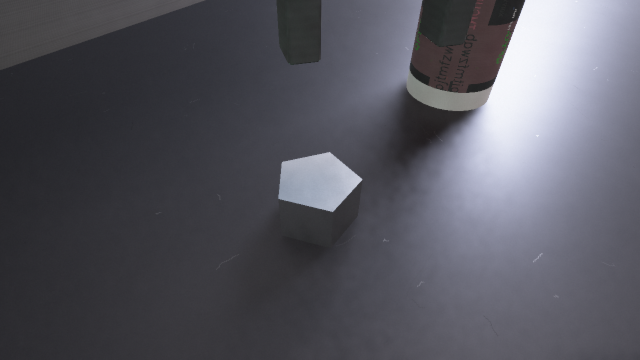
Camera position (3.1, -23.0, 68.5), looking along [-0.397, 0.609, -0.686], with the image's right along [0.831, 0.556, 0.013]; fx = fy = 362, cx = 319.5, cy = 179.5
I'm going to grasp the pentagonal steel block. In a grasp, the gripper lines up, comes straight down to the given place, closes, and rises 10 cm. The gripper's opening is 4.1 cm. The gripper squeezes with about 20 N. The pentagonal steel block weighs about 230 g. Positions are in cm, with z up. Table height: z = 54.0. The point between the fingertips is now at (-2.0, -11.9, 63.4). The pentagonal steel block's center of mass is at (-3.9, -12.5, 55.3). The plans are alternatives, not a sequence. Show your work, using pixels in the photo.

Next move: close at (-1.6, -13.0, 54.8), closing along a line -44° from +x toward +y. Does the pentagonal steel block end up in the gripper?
Open fingertips: (338, 200) and (361, 267)
Their height above the table: 0.8 cm
Way in: a finger hits the pentagonal steel block at (340, 161).
Answer: No

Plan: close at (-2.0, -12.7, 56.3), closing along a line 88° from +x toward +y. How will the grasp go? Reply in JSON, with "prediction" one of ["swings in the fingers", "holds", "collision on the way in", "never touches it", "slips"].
Open fingertips: (322, 231) and (370, 178)
Their height above the table: 2.3 cm
Way in: clear.
The fingers overlap it by 0.4 cm from their tips.
Width at the pads: 2.8 cm
Once gripped, the pads press on it about 20° from head-on.
Weight: about 230 g
Center of mass: (316, 198), 1.6 cm horizontally from the middle of where it's gripped
The pads can hold that.
Answer: {"prediction": "holds"}

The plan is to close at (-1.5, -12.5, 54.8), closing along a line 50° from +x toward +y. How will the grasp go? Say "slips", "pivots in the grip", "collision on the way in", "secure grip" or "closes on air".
Open fingertips: (317, 235) and (396, 217)
Their height above the table: 0.8 cm
Way in: a finger hits the pentagonal steel block at (293, 202).
Answer: collision on the way in

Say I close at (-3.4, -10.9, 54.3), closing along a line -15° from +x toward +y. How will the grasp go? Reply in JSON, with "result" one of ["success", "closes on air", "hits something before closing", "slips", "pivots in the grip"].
Open fingertips: (315, 177) and (367, 218)
Their height above the table: 0.3 cm
Way in: clear.
The fingers overlap it by 2.3 cm from their tips.
Width at the pads: 2.9 cm
Once gripped, the pads press on it about 20° from head-on.
Weight: about 230 g
Center of mass: (316, 198), 1.6 cm horizontally from the middle of where it's gripped
The pads can hold that.
Answer: {"result": "success"}
